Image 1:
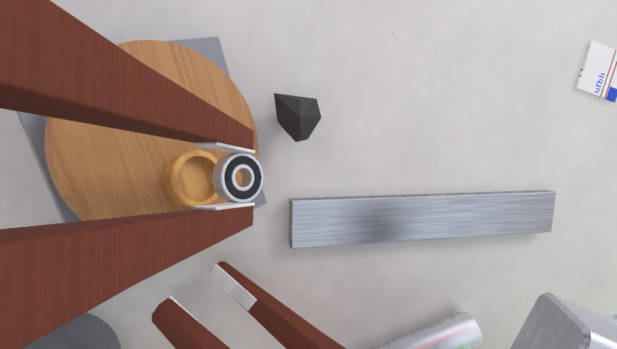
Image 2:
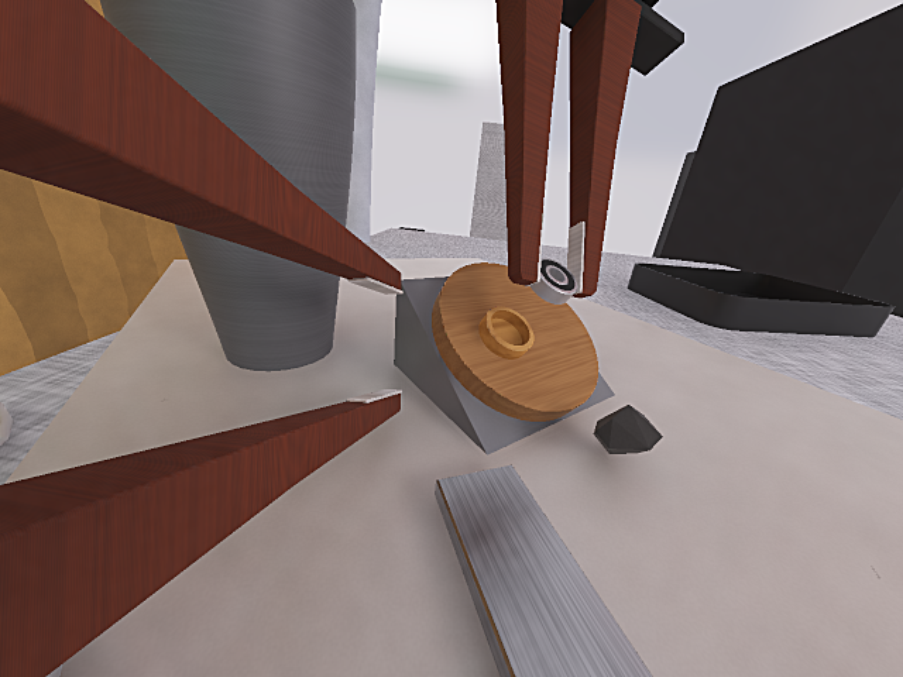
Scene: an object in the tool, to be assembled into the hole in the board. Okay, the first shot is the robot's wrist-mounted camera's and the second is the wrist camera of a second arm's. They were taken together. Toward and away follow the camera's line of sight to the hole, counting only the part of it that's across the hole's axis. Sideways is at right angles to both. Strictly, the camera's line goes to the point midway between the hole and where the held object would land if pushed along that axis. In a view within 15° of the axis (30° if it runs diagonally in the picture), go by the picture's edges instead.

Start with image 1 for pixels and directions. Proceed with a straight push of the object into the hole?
Yes. It's lined up and straight, so push it straight in.
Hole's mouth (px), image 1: x=199, y=178
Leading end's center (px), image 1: x=234, y=177
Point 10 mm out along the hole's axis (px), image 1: x=212, y=178
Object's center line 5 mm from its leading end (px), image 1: x=242, y=177
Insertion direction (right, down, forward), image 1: [-0.70, 0.02, 0.72]
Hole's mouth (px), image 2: x=510, y=327
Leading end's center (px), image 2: x=547, y=285
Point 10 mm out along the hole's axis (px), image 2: x=524, y=312
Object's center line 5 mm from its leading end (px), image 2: x=555, y=276
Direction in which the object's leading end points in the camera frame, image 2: [-0.39, 0.57, 0.73]
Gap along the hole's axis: 25.1 mm
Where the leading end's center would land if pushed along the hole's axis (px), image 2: x=510, y=327
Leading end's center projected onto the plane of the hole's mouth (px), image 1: x=199, y=178
